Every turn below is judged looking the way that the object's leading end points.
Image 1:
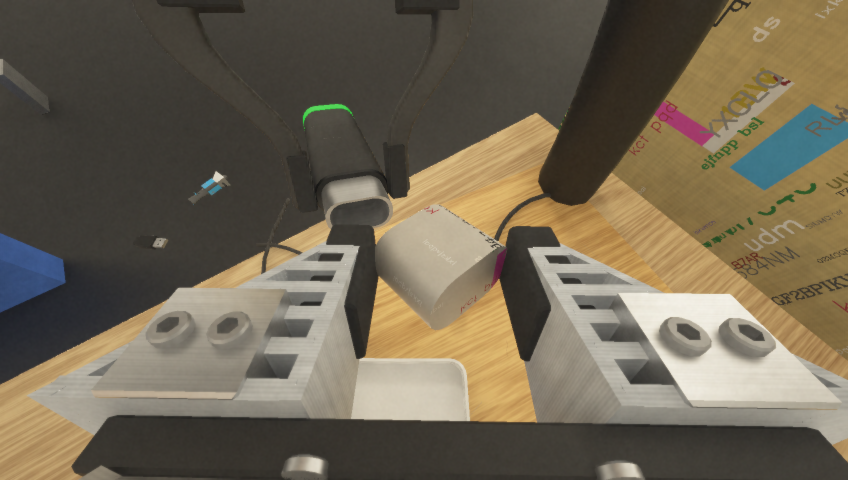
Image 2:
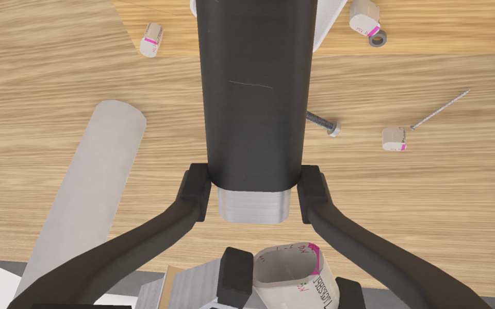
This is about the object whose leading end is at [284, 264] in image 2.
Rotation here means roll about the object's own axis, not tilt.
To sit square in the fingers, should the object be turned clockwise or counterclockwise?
Clockwise
